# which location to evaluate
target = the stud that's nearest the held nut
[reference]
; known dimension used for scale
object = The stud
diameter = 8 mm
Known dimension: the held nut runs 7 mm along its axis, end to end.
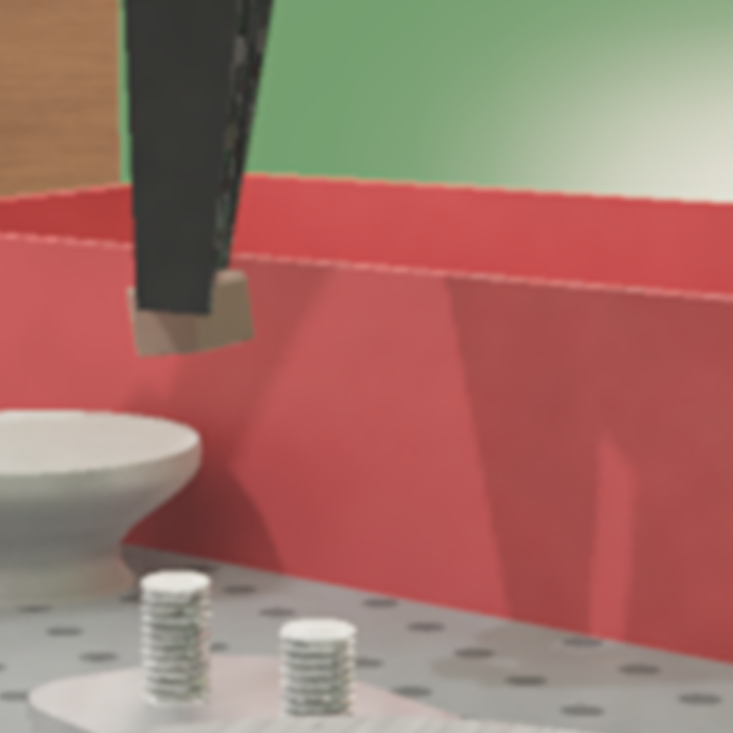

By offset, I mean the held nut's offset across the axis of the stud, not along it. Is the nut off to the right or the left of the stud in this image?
The right

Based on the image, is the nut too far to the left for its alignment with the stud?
No

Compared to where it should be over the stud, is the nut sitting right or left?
right

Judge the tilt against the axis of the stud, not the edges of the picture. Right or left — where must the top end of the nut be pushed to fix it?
It must be pushed to the right.

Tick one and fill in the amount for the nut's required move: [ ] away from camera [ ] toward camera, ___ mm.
Away from camera, 3.0 mm

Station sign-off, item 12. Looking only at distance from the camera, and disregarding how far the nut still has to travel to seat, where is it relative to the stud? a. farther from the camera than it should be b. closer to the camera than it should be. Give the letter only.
b
